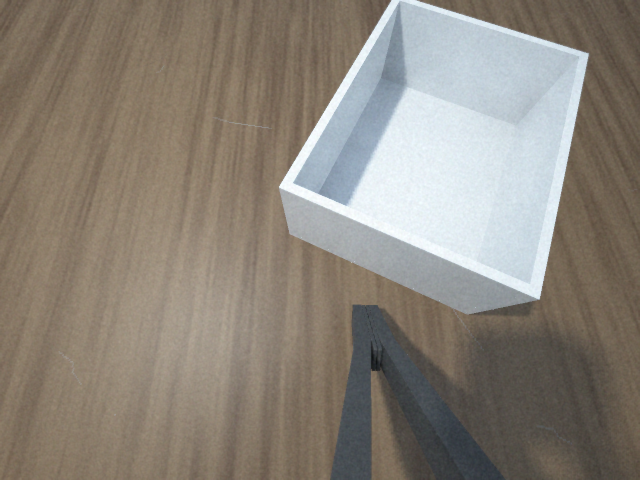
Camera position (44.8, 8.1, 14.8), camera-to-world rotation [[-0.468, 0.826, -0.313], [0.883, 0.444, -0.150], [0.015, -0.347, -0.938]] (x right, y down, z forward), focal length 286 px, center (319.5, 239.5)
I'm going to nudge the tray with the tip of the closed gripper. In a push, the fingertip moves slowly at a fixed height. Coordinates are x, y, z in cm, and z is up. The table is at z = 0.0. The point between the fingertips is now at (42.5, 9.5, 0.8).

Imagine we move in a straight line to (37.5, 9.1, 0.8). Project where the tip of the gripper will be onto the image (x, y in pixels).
(397, 226)

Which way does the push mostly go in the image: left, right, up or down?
up

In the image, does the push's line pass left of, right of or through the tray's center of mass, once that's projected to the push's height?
Through it

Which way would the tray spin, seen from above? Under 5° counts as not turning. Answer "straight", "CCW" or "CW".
straight
